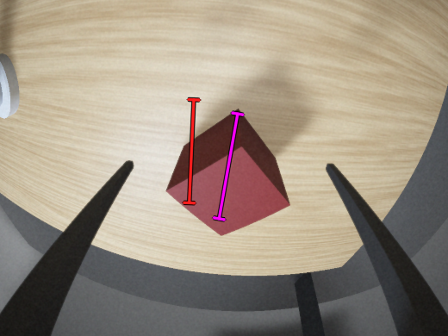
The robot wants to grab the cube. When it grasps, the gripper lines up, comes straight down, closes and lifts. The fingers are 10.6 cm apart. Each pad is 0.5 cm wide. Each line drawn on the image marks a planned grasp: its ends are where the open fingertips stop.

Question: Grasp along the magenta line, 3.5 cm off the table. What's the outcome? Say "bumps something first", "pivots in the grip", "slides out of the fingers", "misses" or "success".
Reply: success
